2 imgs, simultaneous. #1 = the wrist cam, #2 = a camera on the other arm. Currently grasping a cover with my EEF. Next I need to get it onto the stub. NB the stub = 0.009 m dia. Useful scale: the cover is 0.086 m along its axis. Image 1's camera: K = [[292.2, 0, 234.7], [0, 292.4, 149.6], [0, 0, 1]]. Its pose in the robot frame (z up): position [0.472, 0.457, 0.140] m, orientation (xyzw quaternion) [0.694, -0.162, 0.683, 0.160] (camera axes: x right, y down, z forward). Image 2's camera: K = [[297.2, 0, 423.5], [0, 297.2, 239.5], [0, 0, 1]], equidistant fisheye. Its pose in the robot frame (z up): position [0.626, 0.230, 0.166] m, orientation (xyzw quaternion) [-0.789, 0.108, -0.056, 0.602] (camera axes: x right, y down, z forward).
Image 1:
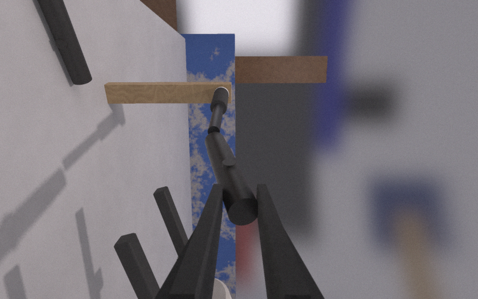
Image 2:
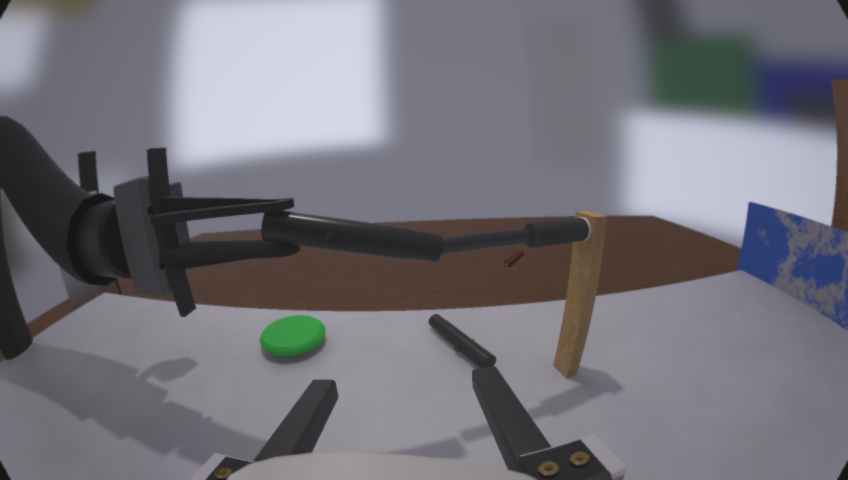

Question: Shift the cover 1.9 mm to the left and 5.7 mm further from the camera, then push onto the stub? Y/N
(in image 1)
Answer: No. That move goes the wrong way. Swing the cover's back end 13 deg to the left and 4 deg further from the camera, pivoting on its leading end. Shift the cover 1.9 mm to the left and 5.7 mm nearer to the camera. Then slide it straight on.
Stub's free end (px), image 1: (213, 131)
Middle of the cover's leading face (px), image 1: (214, 141)
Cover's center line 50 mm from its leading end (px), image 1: (228, 174)
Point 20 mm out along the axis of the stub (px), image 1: (211, 143)
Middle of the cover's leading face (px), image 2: (437, 248)
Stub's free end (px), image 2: (440, 245)
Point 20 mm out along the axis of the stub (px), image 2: (403, 249)
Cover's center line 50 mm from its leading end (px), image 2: (338, 234)
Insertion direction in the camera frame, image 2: [0.97, -0.10, 0.22]
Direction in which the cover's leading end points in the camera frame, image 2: [0.96, 0.13, 0.26]
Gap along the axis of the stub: 3.2 mm
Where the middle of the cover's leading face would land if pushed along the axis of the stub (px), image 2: (444, 247)
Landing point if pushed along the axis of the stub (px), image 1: (214, 139)
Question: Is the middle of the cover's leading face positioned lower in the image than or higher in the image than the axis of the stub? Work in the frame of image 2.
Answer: Lower
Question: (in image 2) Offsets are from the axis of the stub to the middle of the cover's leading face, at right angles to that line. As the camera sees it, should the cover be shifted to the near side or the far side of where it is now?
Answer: the far side
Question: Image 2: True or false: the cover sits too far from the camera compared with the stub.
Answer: False
